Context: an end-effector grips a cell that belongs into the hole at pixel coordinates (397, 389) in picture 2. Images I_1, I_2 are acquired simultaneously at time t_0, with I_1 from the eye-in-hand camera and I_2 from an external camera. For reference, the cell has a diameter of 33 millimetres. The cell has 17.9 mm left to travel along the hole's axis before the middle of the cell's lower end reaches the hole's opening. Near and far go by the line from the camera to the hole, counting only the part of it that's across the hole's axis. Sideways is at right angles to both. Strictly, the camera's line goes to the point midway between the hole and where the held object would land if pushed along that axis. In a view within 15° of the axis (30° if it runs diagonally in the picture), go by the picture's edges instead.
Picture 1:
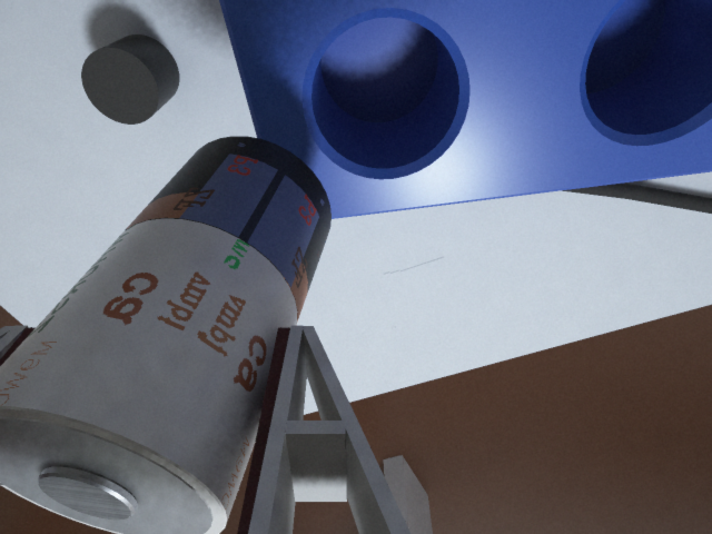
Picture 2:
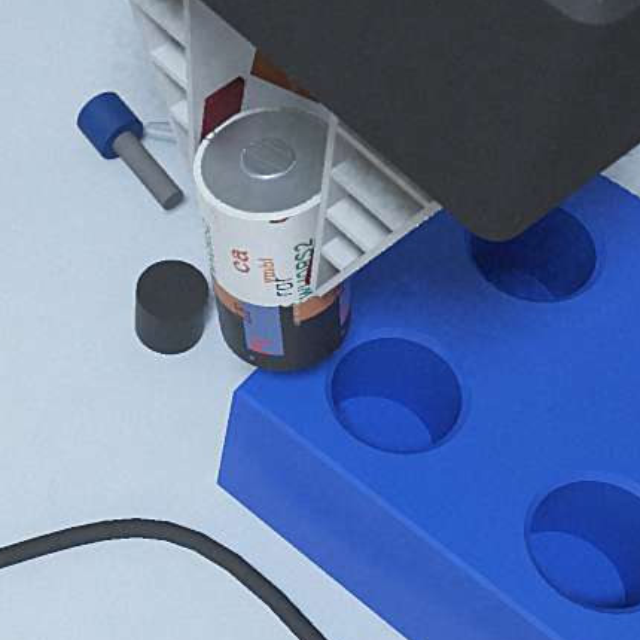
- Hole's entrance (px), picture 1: [385, 102]
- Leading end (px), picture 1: [257, 206]
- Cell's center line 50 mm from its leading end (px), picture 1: [139, 407]
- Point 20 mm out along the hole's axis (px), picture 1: [391, 134]
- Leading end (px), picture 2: [284, 318]
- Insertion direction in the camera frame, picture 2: [0.07, 0.48, 0.88]
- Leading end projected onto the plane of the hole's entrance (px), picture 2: [276, 352]
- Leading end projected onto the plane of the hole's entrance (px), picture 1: [269, 171]
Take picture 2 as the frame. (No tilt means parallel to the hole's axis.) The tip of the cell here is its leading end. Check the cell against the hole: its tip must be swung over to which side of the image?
Left
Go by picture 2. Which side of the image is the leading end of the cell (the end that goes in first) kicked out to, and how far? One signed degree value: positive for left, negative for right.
-11°
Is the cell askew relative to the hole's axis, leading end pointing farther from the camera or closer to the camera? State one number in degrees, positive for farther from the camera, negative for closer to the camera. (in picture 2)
-1
